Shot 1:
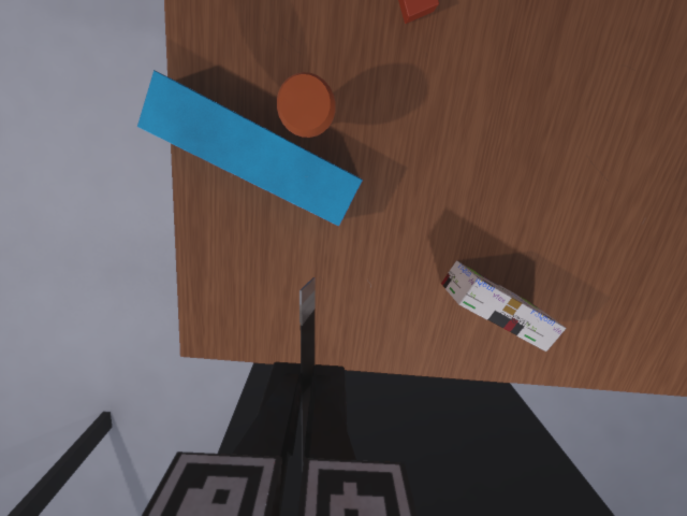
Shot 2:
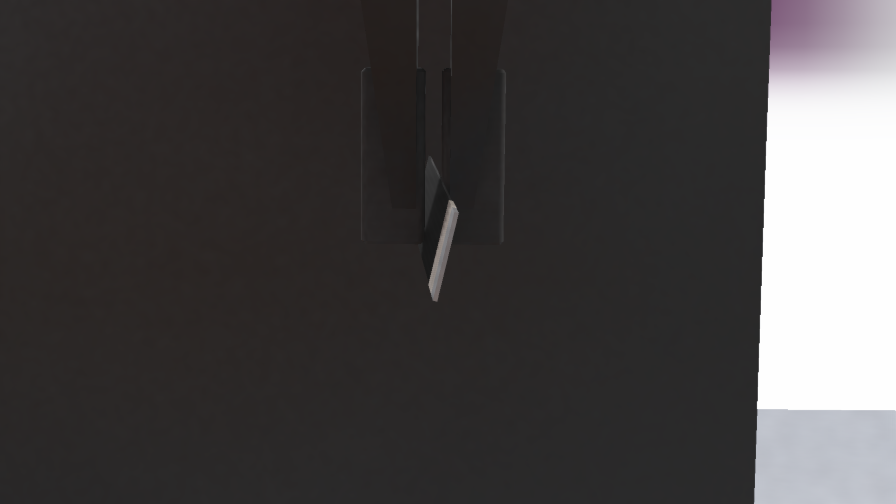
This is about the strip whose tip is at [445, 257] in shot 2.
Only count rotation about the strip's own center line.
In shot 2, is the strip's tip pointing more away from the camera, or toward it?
Toward
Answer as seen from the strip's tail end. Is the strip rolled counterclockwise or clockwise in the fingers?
Counterclockwise
